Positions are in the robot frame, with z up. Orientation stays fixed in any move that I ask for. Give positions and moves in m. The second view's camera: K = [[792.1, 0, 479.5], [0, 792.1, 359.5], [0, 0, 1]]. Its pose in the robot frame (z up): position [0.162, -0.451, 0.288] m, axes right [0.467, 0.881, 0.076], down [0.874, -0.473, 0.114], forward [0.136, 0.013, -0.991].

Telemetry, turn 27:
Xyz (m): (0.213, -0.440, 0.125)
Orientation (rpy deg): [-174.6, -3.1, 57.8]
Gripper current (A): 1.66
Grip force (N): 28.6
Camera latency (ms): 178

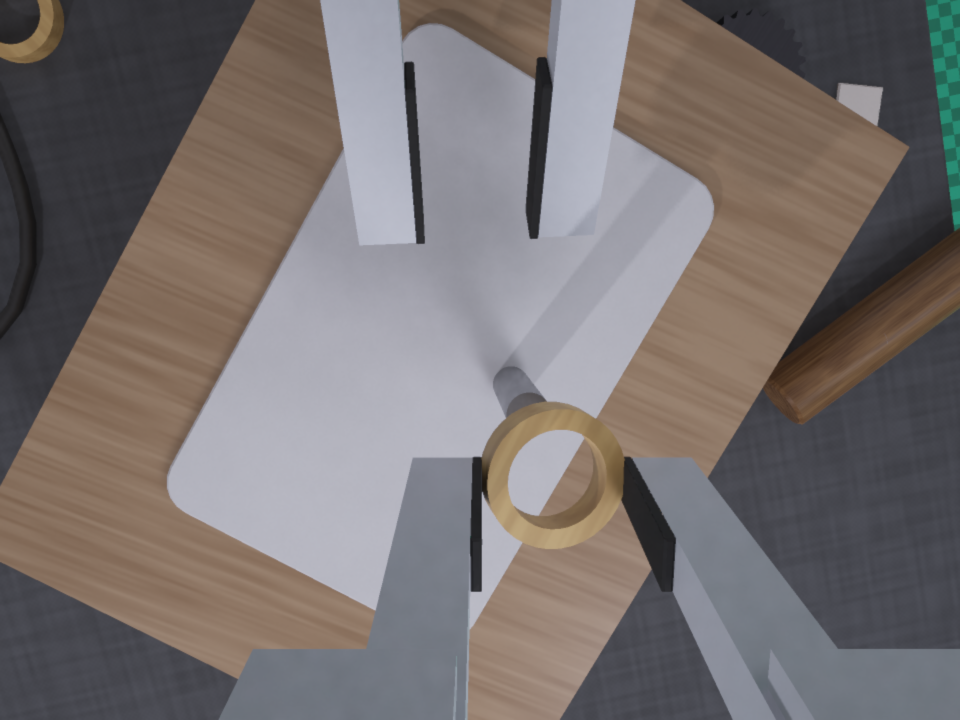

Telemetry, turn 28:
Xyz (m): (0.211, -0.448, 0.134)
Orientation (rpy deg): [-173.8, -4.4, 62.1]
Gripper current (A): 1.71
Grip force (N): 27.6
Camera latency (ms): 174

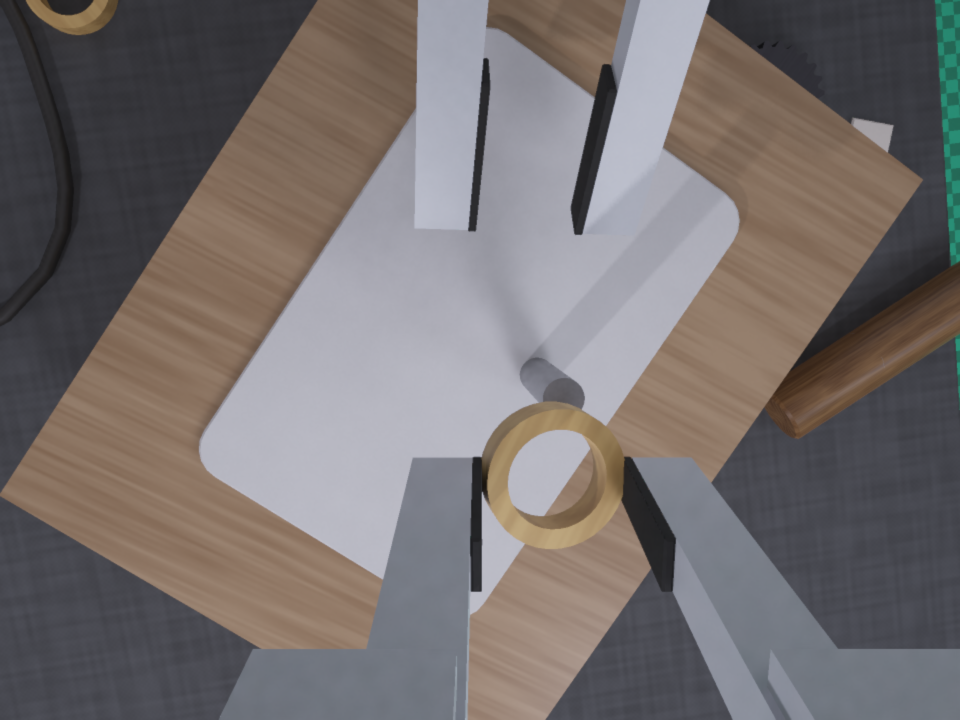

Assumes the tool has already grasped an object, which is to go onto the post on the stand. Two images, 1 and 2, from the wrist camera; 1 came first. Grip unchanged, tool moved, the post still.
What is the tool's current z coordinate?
0.134 m
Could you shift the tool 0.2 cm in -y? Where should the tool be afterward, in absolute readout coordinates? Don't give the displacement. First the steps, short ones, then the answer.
Now at (0.211, -0.448, 0.134)
Move by (0.000, -0.002, 0.000)
x: 0.211 + 0.000 = 0.211
y: -0.448 - 0.002 = -0.450
z: 0.134 + 0.000 = 0.134
Answer: (0.211, -0.450, 0.134)
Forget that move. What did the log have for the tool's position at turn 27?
(0.213, -0.440, 0.125)
